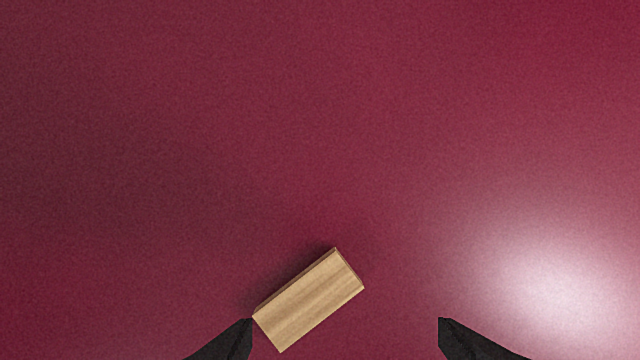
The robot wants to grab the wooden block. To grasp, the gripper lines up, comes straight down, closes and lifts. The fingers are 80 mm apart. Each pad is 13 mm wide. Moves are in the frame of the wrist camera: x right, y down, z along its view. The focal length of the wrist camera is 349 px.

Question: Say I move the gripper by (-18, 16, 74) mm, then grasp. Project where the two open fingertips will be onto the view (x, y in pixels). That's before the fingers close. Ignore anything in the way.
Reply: (247, 306) and (371, 306)

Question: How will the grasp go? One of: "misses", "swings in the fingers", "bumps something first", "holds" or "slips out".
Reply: misses
